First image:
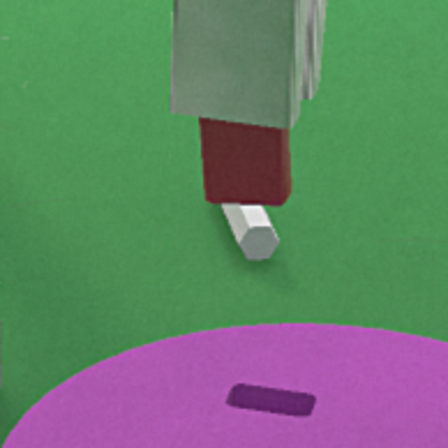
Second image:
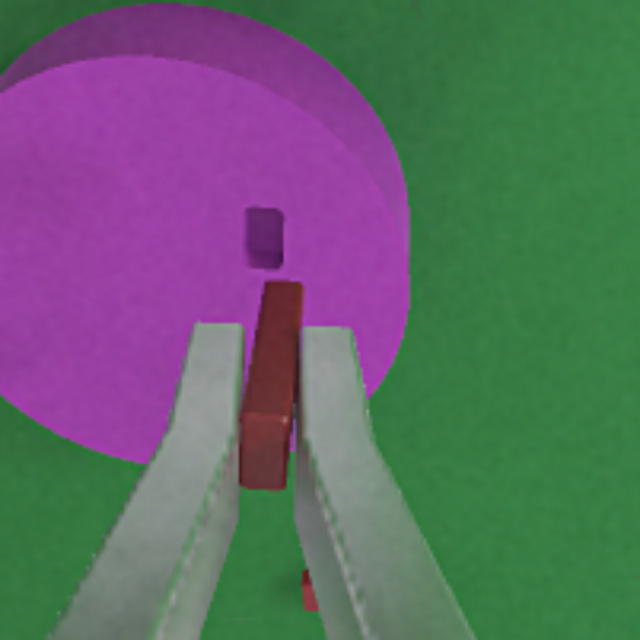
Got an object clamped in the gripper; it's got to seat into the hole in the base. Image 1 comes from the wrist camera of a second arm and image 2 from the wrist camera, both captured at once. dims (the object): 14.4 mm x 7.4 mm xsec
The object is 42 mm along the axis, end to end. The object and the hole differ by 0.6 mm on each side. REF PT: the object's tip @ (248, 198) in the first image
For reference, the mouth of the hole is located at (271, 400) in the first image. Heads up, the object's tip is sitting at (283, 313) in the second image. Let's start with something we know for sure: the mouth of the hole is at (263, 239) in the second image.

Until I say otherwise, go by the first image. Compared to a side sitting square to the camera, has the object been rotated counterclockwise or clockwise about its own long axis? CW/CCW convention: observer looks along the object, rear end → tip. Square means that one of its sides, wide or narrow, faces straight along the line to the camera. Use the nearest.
clockwise
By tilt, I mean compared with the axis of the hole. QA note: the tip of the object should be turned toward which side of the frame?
Left
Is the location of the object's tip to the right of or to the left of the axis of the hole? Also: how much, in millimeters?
left, 6 mm
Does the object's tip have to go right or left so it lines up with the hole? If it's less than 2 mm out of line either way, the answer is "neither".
right
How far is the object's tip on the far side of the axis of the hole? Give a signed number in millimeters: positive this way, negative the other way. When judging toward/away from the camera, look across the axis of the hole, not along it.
+9
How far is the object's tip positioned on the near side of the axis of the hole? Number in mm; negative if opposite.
-9
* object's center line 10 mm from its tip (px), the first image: (245, 143)
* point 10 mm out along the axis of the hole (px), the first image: (274, 351)
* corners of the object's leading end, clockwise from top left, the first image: (216, 190), (289, 193), (282, 206), (207, 203)
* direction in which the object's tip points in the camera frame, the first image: [0.01, 0.88, 0.47]
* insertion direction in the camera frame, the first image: [-0.09, 0.86, 0.50]
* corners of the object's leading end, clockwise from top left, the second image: (267, 280), (301, 283), (297, 345), (265, 342)
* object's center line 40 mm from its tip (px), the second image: (263, 449)
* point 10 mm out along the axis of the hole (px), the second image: (257, 265)
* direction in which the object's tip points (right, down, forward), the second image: [0.05, -0.38, 0.92]
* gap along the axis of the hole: 35 mm
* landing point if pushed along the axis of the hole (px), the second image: (299, 212)
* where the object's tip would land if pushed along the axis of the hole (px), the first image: (240, 374)
